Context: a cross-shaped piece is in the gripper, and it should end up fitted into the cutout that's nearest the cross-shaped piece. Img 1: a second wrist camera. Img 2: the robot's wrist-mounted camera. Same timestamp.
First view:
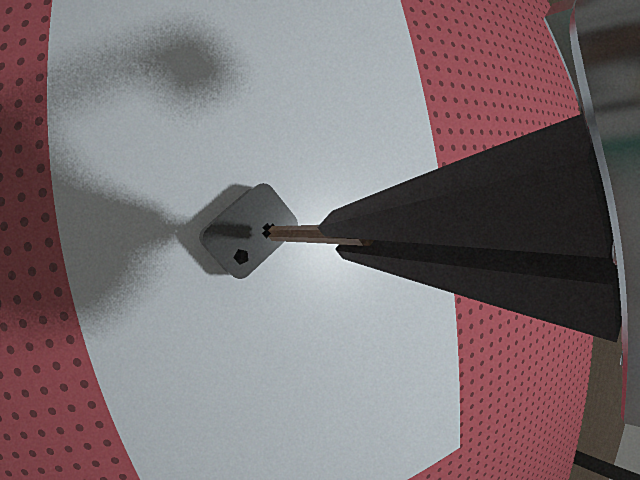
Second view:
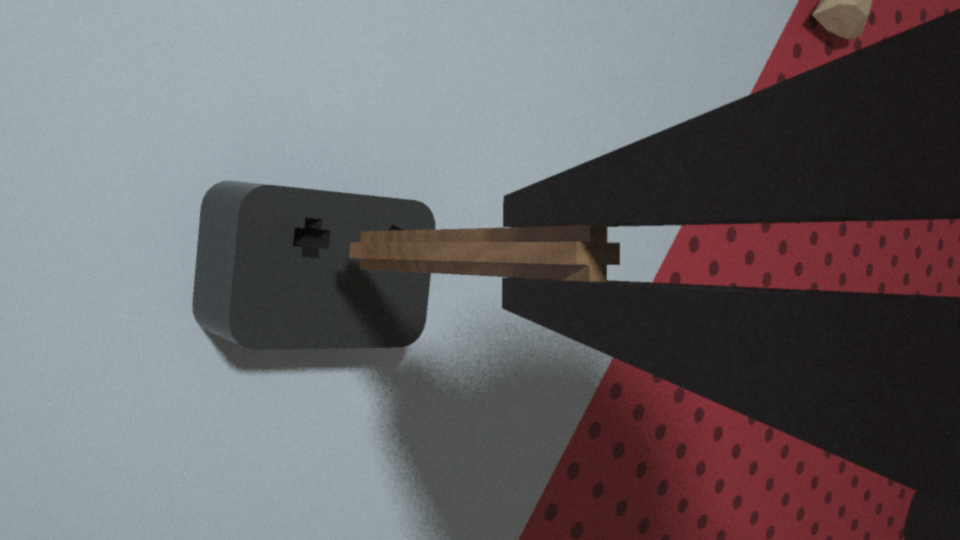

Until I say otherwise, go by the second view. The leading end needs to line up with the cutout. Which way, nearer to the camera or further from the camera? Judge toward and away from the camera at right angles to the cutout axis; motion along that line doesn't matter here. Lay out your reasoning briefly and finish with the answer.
The second view: leading end at (367,250), cutout at (312,238)
The first view: leading end at (274,233), cutout at (269,230)
Let g be the gap along the axis, d the offset away from the second view's camera, and s the offset downward in the second view
s ≈ 0.3 mm
In the second view it looks 12.7 mm out along the axis: 0.47 g + 0.88 d = 12.7
In the first view it looks 3.1 mm out along the axis: 0.29 g - 0.79 d - 0.54 s = 3.1
Solving: g = 20.6 mm, d = 3.4 mm
Final answer: Nearer
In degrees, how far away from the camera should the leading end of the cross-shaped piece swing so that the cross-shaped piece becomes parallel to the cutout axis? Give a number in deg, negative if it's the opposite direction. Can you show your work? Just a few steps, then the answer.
Leading end at (367,250)
50 mm back along its center line: (484,252)
If it were straight, that would be at (506,277)
The difference has a component of 24.0 px nearer to the camera
At about 4.15 px/mm, that's 24.0 / 4.15 = 5.8 mm
Its rear end leans asin(5.8 / 50) = 7° that way, so its leading end points further from the camera
Final answer: -7
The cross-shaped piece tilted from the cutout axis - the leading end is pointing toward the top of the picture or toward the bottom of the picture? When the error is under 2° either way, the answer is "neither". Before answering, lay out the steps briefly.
Leading end at (367,250)
50 mm back along its center line: (484,252)
If it were straight, that would be at (506,277)
The difference has a component of 21.1 px toward the top of the picture
At about 5.39 px/mm, that's 21.1 / 5.39 = 3.9 mm
Its rear end leans asin(3.9 / 50) = 4° that way, so its leading end points toward the bottom of the picture
Final answer: Down
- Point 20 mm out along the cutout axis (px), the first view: (279,230)
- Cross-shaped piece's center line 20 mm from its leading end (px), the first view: (291,233)
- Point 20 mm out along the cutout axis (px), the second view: (353,246)
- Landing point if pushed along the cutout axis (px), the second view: (323,242)
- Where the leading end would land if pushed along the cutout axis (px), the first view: (265,233)
